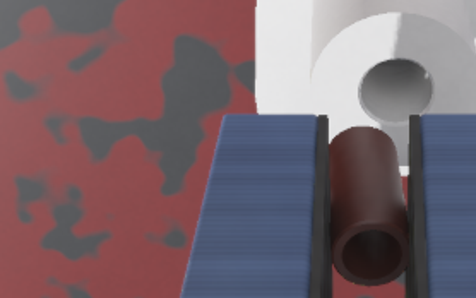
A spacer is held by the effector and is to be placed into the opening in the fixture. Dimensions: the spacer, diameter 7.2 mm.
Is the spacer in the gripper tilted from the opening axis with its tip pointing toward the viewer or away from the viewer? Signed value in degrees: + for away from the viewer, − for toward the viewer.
0.0
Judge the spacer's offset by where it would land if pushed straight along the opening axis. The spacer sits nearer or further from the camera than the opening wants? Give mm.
Further, 3 mm.
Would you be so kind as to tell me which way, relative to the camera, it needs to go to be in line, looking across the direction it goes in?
Toward the camera
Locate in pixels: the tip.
(361, 156)
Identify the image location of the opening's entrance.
(396, 92)
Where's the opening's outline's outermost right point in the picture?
(432, 89)
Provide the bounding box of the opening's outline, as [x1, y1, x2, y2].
[360, 60, 432, 123]
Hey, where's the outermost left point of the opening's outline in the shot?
(360, 94)
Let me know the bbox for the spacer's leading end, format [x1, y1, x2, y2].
[325, 125, 397, 187]
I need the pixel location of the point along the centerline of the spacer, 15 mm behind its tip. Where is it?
(370, 242)
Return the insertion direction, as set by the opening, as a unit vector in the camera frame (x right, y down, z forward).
[-0.03, -0.50, 0.87]
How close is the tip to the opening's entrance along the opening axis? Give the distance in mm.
8 mm
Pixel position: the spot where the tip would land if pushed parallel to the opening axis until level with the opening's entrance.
(359, 119)
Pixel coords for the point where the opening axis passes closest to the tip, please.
(400, 128)
